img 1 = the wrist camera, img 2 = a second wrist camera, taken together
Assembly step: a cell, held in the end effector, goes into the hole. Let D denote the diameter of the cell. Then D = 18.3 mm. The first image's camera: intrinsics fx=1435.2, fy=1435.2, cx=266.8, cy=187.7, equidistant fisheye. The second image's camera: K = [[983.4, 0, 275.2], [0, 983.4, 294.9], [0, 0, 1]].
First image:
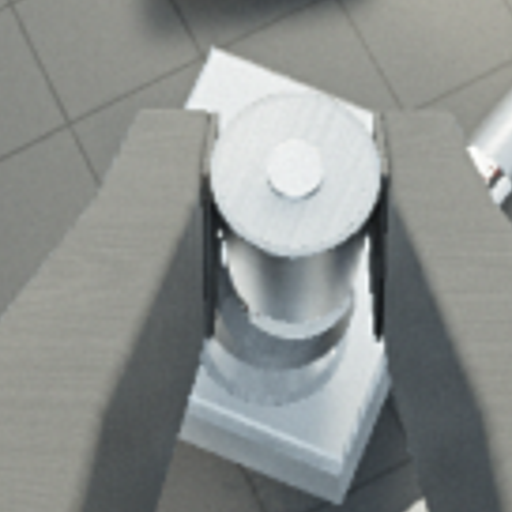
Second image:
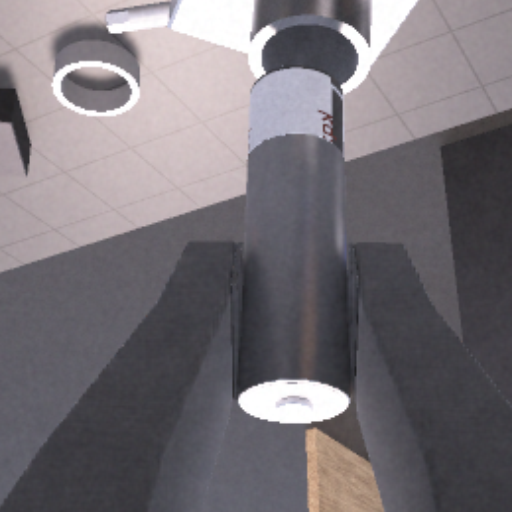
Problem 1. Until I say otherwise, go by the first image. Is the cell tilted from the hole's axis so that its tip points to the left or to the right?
right

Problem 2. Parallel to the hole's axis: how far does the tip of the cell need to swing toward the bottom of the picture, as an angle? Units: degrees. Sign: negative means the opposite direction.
0

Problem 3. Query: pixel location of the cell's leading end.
(294, 279)

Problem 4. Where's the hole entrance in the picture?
(278, 293)

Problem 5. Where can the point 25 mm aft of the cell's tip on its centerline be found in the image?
(294, 246)

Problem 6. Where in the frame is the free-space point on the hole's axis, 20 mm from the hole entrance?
(282, 270)

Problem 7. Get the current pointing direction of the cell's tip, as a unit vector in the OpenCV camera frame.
[0.02, 0.24, 0.97]

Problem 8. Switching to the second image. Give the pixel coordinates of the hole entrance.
(309, 59)

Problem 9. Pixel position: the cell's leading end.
(296, 95)

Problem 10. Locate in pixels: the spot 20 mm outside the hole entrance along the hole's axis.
(305, 139)

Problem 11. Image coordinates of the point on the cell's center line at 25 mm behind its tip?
(295, 201)

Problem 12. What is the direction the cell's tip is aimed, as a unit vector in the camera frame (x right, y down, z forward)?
[0.02, -0.88, 0.48]

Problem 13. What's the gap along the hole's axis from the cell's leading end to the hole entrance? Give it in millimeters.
9 mm

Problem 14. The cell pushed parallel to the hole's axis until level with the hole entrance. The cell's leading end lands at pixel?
(298, 61)

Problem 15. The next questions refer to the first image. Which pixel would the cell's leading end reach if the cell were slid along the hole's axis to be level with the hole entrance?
(291, 289)

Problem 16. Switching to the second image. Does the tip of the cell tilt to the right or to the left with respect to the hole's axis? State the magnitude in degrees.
2 deg left

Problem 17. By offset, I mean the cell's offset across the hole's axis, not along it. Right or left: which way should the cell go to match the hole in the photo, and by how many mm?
Right, 2 mm

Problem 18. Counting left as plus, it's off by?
2 mm
